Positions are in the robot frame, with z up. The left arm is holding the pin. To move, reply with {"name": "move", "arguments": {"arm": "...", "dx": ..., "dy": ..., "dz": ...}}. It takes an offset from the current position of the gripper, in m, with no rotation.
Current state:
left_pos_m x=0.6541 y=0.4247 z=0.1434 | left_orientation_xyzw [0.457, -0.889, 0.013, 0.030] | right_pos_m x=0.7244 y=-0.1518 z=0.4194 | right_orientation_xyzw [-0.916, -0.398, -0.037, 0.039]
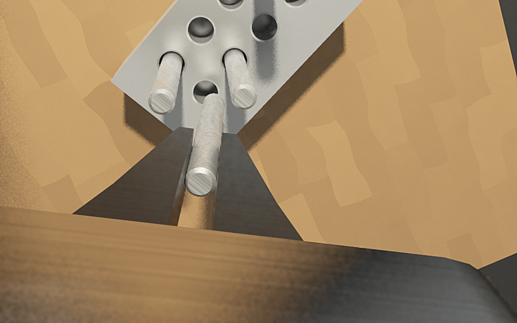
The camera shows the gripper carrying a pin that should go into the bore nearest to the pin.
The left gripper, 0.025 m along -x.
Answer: {"name": "move", "arguments": {"arm": "left", "dx": -0.0250, "dy": 0.0000, "dz": 0.0000}}
